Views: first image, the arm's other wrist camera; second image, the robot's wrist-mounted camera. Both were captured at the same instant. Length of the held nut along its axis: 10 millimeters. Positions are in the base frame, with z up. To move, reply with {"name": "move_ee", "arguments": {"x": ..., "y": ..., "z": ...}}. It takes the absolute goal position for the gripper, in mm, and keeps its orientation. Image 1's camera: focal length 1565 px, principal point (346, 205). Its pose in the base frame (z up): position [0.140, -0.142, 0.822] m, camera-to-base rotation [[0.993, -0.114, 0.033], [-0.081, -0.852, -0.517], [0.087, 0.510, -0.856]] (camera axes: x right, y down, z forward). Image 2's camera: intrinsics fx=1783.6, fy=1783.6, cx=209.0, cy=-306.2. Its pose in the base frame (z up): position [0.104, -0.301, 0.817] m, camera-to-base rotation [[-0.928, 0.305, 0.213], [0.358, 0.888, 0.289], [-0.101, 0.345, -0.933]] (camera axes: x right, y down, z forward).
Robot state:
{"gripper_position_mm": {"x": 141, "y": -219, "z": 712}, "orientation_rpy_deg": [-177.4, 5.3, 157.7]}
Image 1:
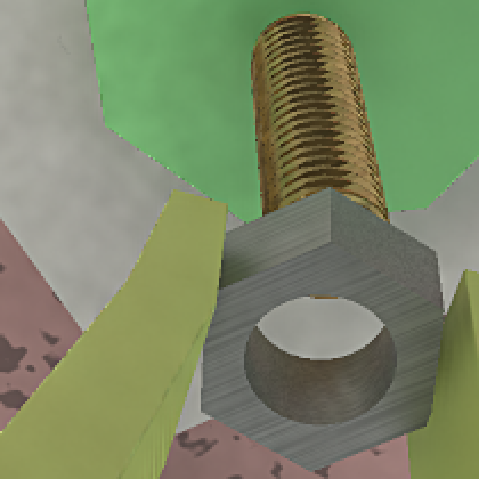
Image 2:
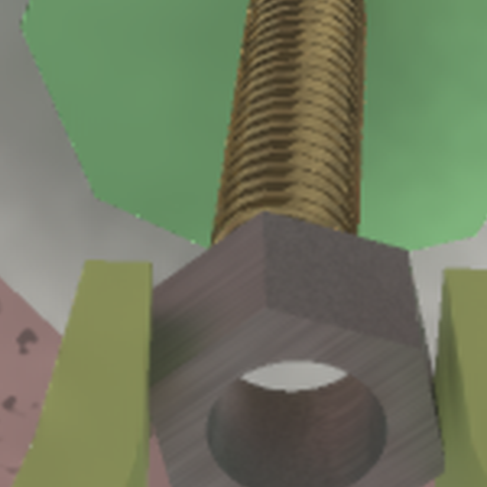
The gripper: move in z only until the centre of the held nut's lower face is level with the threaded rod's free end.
{"name": "move_ee", "arguments": {"x": 141, "y": -219, "z": 705}}
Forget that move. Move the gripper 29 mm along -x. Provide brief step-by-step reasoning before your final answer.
Now at {"x": 141, "y": -219, "z": 712}
Move by {"x": -29, "y": 0, "z": 0}
x: 141 - 29 = 112
y: -219 + 0 = -219
z: 712 + 0 = 712
Answer: {"name": "move_ee", "arguments": {"x": 112, "y": -219, "z": 712}}
